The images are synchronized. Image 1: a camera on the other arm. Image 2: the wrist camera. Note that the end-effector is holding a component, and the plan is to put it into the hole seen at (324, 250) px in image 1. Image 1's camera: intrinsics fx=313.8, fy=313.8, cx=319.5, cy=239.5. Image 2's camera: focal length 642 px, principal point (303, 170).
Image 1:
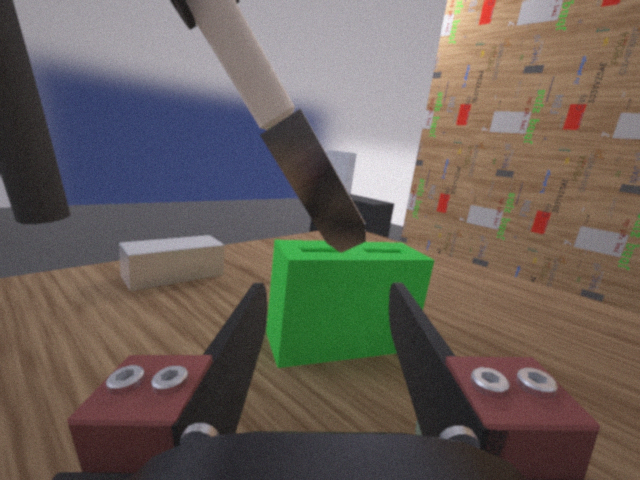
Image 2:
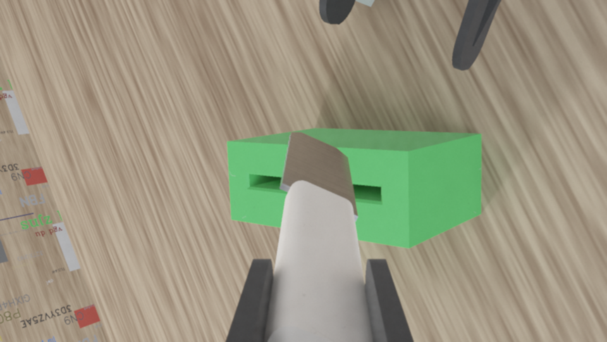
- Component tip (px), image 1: (353, 247)
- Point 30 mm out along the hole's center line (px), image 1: (331, 194)
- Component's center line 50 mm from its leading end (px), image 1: (300, 156)
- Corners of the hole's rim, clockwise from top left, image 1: (300, 248), (343, 248), (347, 251), (303, 251)
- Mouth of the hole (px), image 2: (350, 191)
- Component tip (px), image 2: (318, 141)
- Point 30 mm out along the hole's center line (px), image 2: (297, 207)
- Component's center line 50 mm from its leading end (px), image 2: (319, 183)
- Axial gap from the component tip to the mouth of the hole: 0.79 cm
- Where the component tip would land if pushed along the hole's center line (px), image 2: (331, 138)
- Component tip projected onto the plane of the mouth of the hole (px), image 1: (351, 262)
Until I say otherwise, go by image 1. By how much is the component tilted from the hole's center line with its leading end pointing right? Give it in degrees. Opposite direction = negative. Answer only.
36
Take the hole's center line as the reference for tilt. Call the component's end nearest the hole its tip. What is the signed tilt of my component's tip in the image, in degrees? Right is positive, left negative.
36°
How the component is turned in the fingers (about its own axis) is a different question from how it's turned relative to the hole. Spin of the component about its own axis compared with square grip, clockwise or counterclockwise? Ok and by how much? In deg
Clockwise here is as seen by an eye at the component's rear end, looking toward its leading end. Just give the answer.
Clockwise, 25 degrees
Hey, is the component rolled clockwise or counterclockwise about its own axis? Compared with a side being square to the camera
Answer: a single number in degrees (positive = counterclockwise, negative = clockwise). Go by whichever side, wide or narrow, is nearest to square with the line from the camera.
-14
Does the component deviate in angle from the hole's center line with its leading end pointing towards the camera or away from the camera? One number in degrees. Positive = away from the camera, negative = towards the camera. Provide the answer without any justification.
10
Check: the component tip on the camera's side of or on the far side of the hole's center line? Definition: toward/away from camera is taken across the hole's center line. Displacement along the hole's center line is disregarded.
Camera's side
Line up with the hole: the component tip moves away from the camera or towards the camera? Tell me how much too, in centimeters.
Away, 1.38 cm
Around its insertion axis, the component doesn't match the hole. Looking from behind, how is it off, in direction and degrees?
Clockwise by 29°
